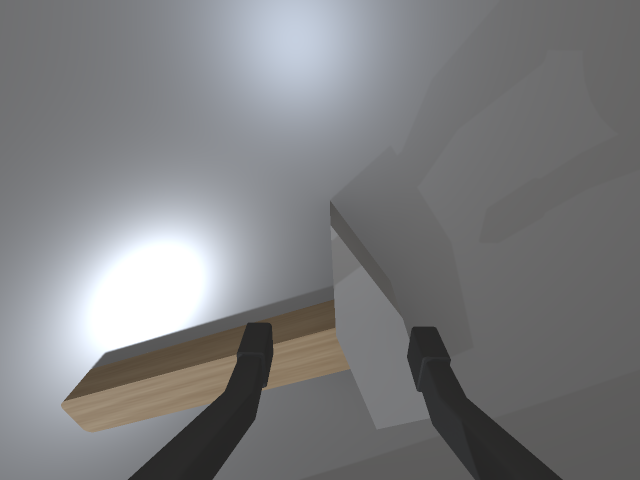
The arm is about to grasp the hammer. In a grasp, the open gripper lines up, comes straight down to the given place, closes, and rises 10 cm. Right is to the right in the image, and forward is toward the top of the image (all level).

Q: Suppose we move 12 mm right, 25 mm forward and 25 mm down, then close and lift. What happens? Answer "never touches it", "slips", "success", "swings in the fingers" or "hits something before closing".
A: swings in the fingers

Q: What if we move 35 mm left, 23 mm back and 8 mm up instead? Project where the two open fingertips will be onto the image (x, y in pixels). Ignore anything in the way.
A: (188, 395) and (319, 399)

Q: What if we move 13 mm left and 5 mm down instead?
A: (242, 329) and (373, 333)
